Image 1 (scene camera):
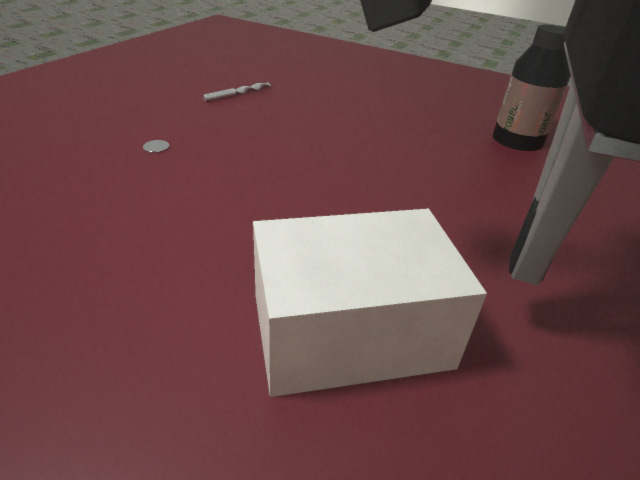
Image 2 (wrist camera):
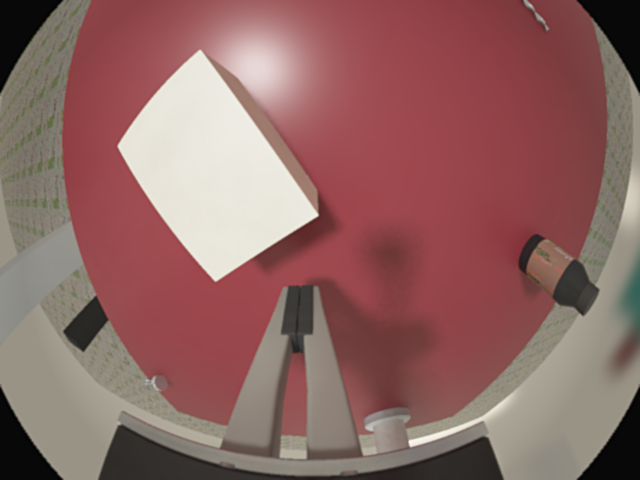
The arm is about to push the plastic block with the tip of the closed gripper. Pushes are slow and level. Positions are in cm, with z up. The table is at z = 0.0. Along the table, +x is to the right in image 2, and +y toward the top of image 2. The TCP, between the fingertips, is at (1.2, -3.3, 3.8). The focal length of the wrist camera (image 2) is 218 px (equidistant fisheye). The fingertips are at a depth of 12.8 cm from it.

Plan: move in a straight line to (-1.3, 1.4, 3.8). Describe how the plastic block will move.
It slides along with almost no turn.

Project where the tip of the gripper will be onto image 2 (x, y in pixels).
(247, 222)

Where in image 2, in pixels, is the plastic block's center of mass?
(220, 165)

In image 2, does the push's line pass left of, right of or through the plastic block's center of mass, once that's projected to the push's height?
Through it
